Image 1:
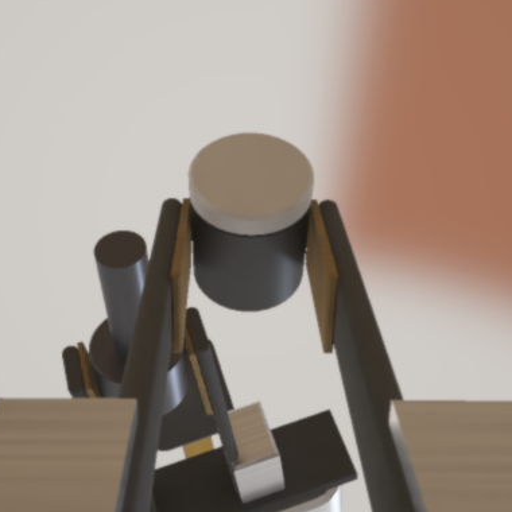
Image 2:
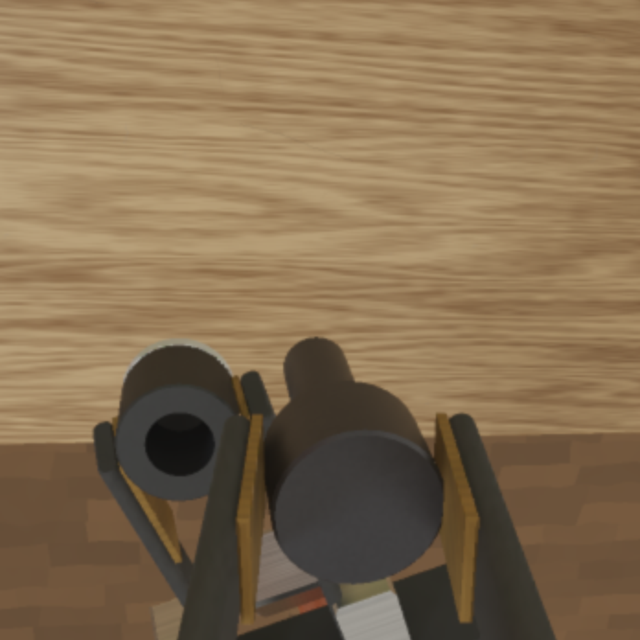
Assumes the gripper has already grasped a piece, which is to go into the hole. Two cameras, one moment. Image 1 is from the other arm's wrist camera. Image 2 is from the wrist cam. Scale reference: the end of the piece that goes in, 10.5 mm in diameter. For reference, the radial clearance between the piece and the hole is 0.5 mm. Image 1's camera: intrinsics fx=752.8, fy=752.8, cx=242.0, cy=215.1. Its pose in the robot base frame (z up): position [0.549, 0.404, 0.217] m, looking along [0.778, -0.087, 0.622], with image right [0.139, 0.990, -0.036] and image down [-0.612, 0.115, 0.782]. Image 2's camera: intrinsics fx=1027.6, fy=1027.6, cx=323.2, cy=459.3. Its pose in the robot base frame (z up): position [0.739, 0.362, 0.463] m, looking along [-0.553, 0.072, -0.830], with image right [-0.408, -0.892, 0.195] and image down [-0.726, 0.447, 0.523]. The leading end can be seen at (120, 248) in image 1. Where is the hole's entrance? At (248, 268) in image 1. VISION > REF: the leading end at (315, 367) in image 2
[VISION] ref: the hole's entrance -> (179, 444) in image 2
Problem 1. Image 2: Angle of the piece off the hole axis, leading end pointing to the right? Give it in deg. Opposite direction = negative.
1

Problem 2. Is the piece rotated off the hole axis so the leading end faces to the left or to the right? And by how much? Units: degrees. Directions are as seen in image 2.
1° right

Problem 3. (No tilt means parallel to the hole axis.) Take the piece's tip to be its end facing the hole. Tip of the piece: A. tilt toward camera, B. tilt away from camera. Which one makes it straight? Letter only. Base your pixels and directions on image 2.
B

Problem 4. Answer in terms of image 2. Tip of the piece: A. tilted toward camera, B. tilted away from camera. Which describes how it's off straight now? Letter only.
A

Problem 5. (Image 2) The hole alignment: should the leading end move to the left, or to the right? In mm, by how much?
24 mm left

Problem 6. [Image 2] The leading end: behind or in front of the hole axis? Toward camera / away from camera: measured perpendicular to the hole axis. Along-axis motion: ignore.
In front

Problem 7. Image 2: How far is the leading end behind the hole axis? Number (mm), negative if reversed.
-10

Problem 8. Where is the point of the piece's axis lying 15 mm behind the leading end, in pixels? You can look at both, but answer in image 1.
(128, 297)

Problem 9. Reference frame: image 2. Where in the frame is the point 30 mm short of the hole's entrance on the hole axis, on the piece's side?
(180, 529)

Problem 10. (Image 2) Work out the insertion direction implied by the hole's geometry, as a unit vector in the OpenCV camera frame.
[-0.13, -0.41, 0.90]

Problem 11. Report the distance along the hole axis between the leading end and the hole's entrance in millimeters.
1 mm

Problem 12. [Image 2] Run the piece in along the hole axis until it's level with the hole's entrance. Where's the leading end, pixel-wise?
(314, 365)

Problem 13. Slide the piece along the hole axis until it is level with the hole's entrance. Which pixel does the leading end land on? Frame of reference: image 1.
(119, 245)
